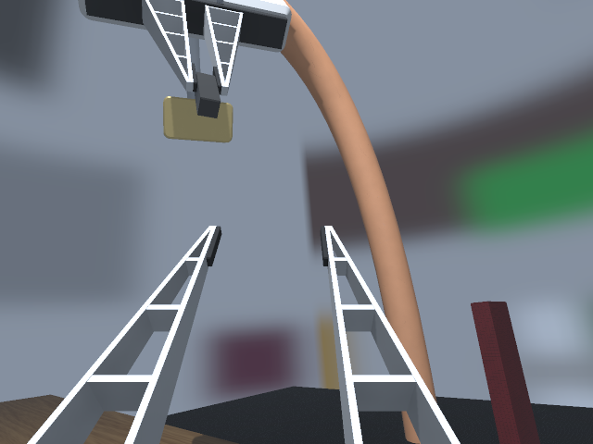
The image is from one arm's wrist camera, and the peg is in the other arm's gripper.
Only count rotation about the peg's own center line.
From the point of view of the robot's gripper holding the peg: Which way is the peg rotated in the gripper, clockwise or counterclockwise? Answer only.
counterclockwise
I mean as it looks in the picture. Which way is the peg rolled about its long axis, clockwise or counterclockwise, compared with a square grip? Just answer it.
clockwise
